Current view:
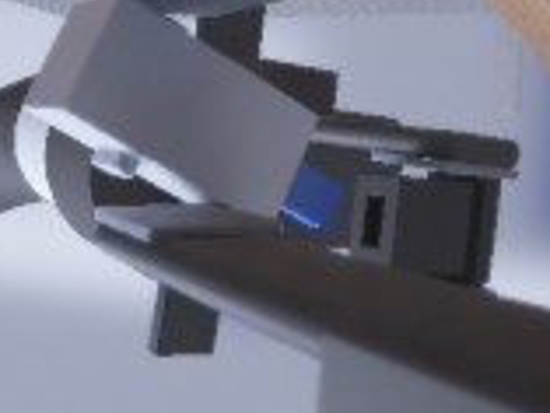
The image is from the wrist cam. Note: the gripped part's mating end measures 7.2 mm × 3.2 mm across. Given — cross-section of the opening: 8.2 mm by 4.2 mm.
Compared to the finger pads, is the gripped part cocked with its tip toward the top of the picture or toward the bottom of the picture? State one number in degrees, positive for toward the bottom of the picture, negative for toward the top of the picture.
27
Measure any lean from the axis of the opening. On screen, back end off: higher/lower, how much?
Higher, 20°
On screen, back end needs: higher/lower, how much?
Lower, 20°
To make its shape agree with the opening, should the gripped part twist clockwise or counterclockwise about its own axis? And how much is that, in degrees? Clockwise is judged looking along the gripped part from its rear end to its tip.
Hard to tell from this view: probably between 20° clockwise and 8° counterclockwise. A closer look or another angle would help.
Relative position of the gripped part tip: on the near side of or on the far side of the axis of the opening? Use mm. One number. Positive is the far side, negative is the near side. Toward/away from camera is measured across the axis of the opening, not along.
3
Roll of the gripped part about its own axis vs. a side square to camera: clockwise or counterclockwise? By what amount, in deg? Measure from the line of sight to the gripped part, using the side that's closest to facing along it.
Can't tell exactly from this view: probably between 4° clockwise and 25° counterclockwise. I'd look again from closer, or from another side.
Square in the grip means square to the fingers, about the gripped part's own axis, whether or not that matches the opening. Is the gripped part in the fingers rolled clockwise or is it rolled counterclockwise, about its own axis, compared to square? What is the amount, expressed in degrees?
Unclear from this view: somewhere between 23° clockwise and 6° counterclockwise. I'd look again from closer, or from another side.
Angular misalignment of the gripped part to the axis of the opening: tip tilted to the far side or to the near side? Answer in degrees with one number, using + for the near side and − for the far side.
-5
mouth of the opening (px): (372, 221)
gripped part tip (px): (331, 209)
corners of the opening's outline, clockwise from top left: (367, 194), (384, 196), (378, 248), (361, 245)
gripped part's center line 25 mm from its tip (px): (215, 139)
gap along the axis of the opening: 6 mm
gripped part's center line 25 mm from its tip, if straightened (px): (193, 198)
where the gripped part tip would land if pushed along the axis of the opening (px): (361, 211)
